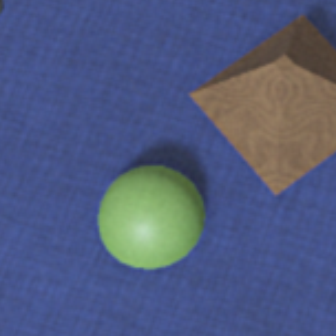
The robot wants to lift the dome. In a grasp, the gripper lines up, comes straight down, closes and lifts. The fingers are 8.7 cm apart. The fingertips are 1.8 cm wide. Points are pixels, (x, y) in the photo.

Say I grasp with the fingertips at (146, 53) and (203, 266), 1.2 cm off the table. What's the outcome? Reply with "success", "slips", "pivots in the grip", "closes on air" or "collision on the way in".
slips
